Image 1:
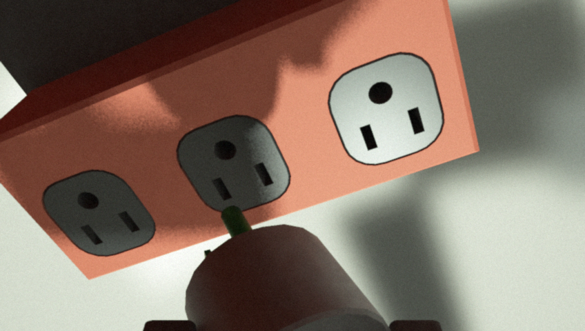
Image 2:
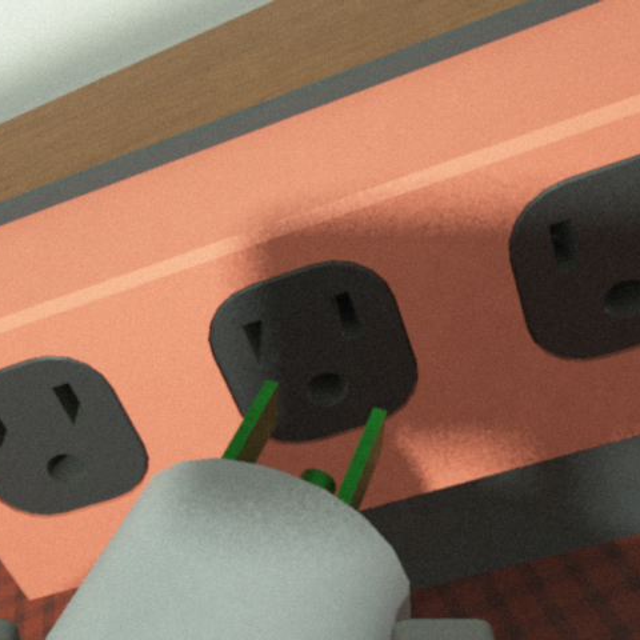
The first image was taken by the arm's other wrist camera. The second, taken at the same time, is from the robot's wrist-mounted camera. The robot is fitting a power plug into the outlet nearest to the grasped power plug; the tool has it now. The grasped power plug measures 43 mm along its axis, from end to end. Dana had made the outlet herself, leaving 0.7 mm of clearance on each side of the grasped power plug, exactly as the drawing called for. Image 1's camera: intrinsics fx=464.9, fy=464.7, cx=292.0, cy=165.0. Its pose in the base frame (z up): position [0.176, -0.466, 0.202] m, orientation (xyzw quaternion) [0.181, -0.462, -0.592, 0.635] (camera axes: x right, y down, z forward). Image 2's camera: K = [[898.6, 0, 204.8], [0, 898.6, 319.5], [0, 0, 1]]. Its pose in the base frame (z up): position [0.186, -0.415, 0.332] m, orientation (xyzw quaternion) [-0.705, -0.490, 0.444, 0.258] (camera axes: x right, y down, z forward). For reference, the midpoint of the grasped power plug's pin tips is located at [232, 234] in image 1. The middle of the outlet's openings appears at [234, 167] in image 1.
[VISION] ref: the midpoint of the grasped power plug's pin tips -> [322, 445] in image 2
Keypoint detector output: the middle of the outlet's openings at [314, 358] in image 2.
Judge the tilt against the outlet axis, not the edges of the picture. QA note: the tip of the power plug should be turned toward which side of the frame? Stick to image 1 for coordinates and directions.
Right
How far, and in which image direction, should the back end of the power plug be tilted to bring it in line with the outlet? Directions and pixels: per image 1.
21° to the left
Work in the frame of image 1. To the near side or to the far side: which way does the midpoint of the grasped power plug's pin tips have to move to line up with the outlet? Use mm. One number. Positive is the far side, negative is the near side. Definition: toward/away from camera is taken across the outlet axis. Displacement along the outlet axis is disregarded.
-3
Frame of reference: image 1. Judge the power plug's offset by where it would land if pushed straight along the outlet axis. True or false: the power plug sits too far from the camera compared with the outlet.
True
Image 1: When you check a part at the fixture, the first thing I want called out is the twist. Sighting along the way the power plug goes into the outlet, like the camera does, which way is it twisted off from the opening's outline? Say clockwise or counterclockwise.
clockwise
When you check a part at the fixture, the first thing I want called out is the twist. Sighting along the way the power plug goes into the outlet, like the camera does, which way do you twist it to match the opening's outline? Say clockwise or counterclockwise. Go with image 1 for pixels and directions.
counterclockwise
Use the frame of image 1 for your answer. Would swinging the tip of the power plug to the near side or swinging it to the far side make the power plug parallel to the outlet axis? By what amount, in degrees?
near side, 9 degrees
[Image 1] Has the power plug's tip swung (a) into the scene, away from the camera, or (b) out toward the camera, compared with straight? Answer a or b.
a
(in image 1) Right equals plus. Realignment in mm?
-2 mm
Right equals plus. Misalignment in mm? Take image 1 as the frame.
2 mm
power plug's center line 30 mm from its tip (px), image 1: [281, 325]
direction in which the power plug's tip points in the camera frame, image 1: [-0.40, -0.42, 0.82]
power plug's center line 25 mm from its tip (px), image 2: [245, 610]
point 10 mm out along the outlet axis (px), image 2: [320, 400]
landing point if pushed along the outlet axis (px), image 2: [307, 339]
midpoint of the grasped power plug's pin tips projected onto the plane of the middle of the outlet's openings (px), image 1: [239, 177]
